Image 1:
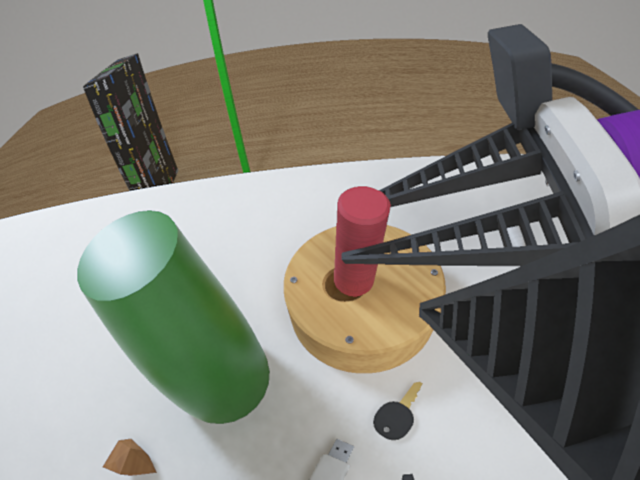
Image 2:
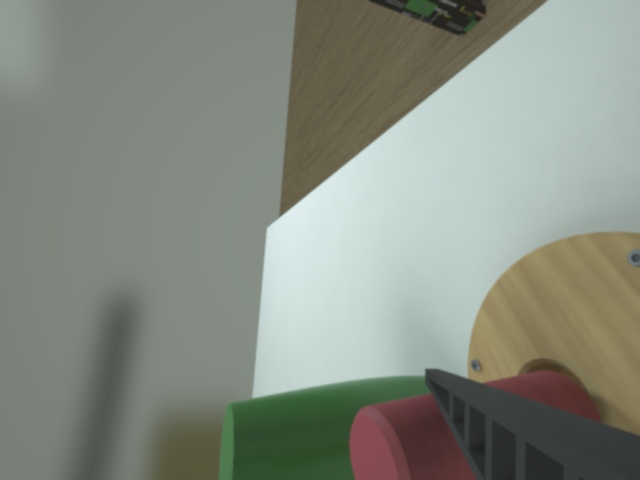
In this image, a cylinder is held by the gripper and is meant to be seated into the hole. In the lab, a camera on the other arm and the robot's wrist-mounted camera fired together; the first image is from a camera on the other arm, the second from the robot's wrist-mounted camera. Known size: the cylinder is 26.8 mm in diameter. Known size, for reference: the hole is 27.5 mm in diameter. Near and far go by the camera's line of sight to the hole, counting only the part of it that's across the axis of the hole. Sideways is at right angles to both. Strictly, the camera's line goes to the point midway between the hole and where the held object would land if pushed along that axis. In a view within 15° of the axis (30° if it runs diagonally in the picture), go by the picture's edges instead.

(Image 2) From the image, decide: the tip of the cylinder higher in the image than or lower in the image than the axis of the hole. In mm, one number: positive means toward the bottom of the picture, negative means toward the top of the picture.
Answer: 2.7

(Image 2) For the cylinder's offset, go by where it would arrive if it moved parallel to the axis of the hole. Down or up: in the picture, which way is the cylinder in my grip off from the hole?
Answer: down

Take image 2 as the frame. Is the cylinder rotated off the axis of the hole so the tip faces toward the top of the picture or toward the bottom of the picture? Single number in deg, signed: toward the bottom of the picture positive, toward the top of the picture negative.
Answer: -7

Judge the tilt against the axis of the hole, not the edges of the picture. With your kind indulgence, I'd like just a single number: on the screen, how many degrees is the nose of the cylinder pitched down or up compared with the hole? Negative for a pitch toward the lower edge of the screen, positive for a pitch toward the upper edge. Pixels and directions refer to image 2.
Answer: +7°

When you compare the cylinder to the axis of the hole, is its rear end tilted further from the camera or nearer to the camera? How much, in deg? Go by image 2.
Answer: nearer, 1°

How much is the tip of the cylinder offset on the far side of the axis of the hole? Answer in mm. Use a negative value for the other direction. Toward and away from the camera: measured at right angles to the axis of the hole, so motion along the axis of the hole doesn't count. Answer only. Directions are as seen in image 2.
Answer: -5.5

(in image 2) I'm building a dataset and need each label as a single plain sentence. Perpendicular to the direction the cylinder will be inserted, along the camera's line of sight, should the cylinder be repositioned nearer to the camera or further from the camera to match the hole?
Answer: It should be repositioned further from the camera.
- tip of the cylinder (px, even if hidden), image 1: (353, 280)
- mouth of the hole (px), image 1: (344, 283)
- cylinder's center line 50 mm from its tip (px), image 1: (360, 233)
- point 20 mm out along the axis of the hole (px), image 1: (344, 264)
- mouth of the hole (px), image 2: (551, 403)
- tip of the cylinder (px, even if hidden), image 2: (560, 411)
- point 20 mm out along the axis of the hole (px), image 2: (509, 406)
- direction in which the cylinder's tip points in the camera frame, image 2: [0.91, 0.02, 0.40]
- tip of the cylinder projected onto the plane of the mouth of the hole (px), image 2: (568, 411)
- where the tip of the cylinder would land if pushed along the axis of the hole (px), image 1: (353, 283)
